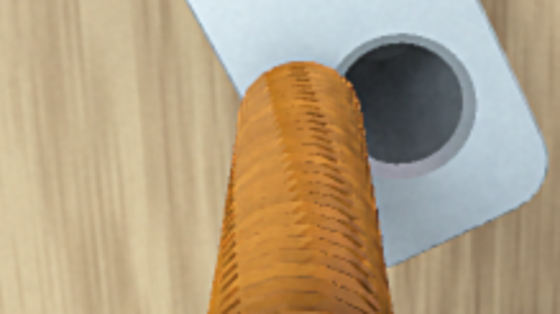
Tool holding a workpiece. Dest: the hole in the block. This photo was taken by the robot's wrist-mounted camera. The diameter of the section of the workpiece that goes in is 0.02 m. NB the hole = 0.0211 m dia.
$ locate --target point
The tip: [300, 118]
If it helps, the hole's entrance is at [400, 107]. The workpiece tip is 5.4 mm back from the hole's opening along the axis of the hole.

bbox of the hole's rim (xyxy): [336, 45, 464, 167]
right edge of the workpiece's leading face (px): [356, 111]
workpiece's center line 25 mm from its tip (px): [300, 171]
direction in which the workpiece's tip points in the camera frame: [0.00, -0.43, 0.90]
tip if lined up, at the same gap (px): [403, 117]
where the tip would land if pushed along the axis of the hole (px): [300, 108]
